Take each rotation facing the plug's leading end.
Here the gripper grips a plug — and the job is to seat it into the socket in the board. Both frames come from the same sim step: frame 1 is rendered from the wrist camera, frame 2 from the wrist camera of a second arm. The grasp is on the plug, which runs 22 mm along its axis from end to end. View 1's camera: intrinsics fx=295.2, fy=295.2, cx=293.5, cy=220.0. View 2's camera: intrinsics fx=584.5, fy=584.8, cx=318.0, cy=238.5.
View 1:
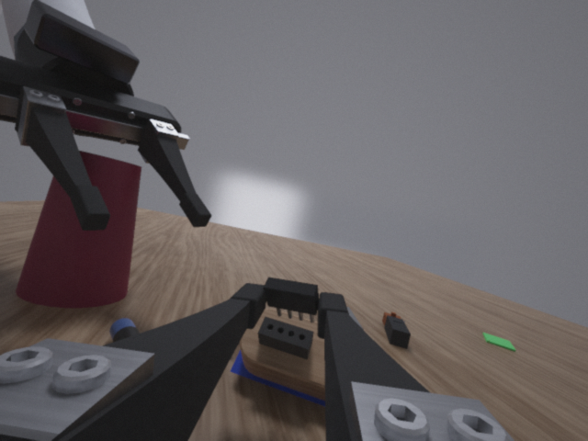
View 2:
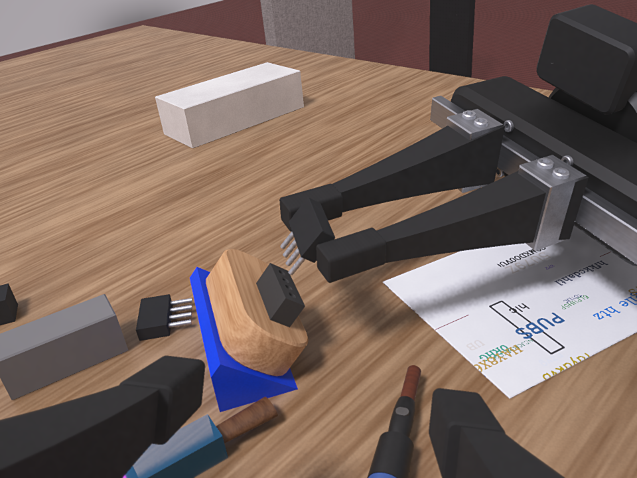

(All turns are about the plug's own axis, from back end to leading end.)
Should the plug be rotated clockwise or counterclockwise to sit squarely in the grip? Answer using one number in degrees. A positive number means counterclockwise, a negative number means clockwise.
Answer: -9
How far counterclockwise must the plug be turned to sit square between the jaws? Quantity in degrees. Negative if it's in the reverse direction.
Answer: -9
